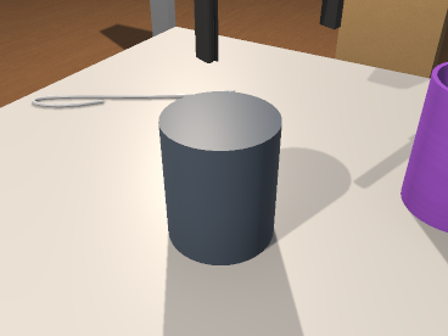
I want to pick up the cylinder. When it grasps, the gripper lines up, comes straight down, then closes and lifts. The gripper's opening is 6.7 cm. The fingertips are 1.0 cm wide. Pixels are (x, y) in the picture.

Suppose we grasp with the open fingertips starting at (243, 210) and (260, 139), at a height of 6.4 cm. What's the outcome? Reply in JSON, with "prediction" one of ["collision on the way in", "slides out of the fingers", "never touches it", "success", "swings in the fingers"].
{"prediction": "collision on the way in"}
